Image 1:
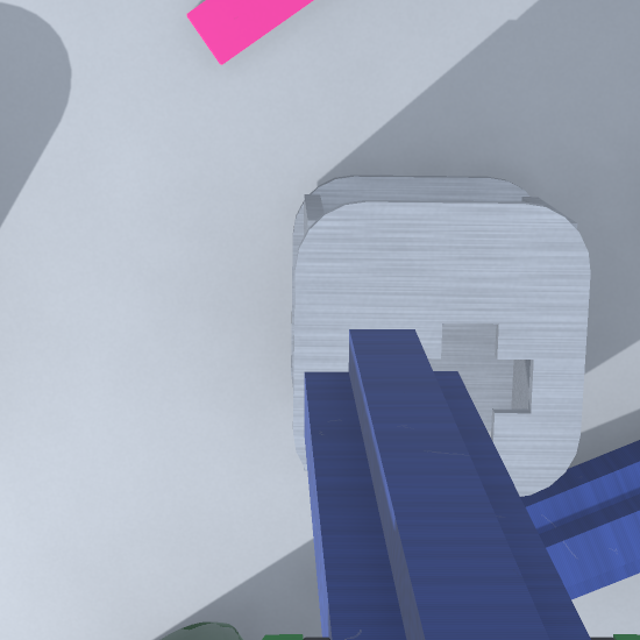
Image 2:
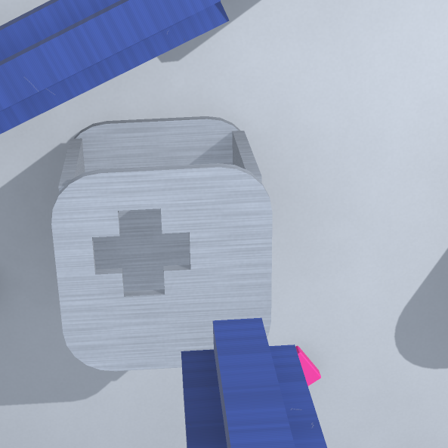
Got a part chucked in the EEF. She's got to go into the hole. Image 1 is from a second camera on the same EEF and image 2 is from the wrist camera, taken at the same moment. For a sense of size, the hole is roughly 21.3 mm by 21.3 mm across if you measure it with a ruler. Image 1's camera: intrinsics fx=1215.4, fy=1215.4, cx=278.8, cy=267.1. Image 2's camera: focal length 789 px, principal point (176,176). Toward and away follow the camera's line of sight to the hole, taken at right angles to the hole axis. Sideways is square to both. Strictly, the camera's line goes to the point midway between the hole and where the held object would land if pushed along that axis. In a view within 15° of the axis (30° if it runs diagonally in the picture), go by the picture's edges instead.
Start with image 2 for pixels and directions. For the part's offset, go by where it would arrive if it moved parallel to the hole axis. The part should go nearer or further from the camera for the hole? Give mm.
Nearer, 8.6 mm.

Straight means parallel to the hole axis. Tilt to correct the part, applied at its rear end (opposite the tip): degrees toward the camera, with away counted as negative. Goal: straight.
-2°

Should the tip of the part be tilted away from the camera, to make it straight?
No

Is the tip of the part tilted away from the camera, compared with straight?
Yes

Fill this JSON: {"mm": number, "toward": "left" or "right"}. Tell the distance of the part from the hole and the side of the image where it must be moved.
{"mm": 16.9, "toward": "left"}
